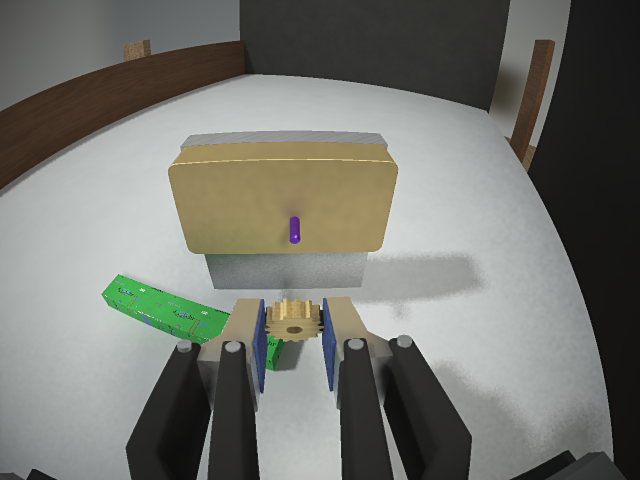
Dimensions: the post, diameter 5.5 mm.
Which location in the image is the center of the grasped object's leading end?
(293, 313)
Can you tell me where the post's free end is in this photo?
(294, 240)
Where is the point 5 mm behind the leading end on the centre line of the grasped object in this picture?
(294, 324)
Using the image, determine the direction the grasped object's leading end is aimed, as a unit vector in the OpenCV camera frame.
[-0.07, -0.72, 0.69]
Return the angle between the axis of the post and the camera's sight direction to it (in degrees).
40
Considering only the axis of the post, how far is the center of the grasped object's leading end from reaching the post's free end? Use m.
0.0420 m
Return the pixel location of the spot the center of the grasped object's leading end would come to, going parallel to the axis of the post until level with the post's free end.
(292, 245)
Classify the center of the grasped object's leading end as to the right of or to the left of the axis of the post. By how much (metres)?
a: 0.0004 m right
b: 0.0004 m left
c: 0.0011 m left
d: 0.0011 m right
c
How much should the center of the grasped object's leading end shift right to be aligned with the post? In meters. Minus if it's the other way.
0.0011
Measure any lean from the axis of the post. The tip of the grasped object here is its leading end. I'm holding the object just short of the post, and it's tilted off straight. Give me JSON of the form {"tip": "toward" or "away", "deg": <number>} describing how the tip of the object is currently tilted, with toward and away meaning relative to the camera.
{"tip": "toward", "deg": 7}
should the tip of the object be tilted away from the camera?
yes
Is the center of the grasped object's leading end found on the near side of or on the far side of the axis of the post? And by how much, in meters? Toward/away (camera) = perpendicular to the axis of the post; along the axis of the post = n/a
0.0031 m to the far side
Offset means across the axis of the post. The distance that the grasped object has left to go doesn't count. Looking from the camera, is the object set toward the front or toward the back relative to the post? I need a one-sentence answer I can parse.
It is set toward the back.
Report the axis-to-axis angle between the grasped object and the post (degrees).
7
